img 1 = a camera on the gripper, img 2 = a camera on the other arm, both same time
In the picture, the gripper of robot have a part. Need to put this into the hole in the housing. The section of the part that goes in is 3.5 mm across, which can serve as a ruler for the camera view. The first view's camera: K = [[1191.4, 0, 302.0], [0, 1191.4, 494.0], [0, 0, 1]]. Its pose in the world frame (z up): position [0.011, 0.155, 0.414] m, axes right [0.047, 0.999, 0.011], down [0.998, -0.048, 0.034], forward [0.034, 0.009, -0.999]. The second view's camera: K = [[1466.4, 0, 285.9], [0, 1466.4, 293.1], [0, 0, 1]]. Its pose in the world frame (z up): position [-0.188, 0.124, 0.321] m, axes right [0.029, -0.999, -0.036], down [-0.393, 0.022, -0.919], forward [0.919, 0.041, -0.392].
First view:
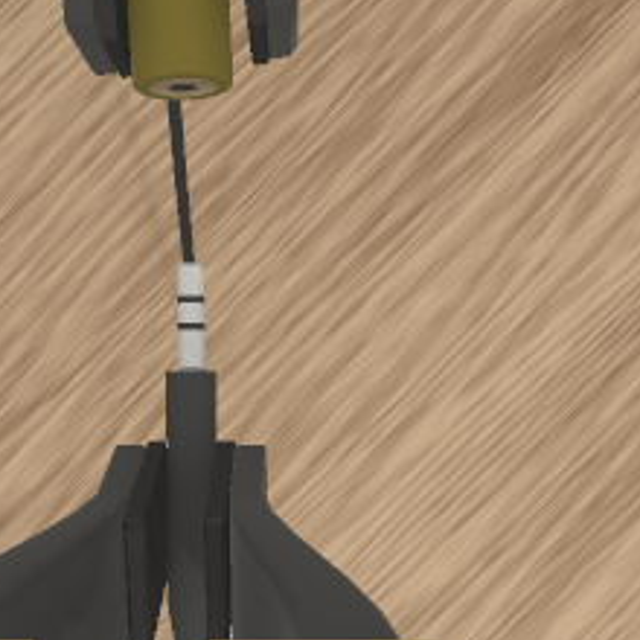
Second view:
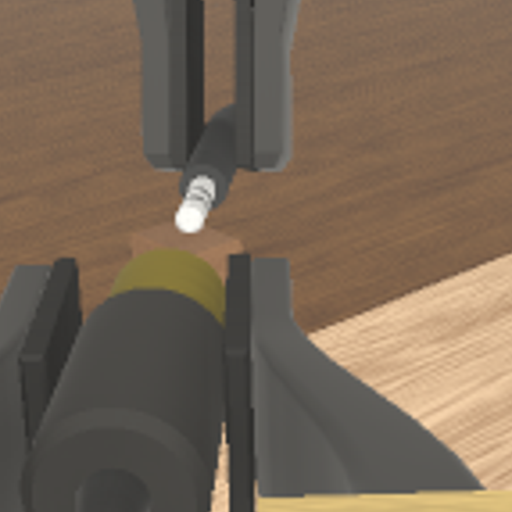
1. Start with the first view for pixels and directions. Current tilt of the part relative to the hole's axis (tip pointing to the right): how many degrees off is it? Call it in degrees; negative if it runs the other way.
3
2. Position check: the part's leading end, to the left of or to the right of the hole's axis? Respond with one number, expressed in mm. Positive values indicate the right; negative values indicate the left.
-0.2
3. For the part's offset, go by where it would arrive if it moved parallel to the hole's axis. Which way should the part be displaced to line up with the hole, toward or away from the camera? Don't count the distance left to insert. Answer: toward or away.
away
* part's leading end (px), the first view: (190, 263)
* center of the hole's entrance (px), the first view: (183, 87)
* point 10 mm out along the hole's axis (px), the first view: (187, 165)
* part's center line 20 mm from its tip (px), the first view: (191, 417)
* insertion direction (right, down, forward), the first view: [-0.05, -1.00, -0.06]
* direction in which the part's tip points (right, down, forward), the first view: [0.00, -1.00, -0.06]
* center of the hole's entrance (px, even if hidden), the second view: (170, 302)
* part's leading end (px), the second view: (188, 221)
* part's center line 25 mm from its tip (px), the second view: (213, 165)
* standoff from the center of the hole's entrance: 23.1 mm
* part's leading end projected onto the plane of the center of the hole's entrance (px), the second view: (169, 287)
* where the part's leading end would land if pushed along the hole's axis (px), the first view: (181, 83)
